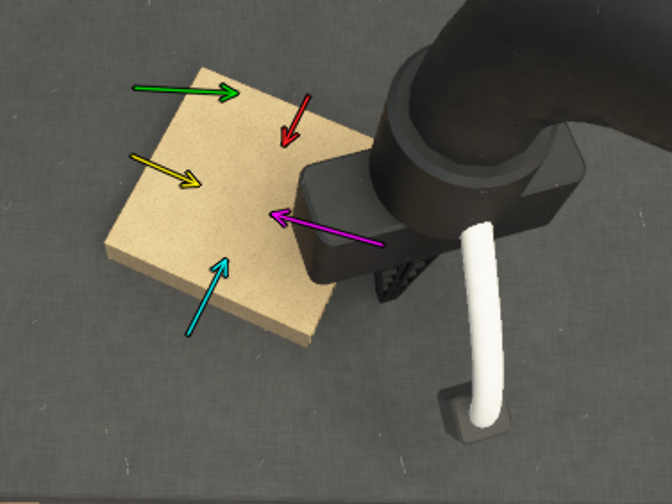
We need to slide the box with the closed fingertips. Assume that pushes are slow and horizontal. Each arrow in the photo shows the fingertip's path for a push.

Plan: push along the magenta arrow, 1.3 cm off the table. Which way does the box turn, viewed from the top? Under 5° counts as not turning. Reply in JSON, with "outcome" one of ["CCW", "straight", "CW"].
{"outcome": "straight"}
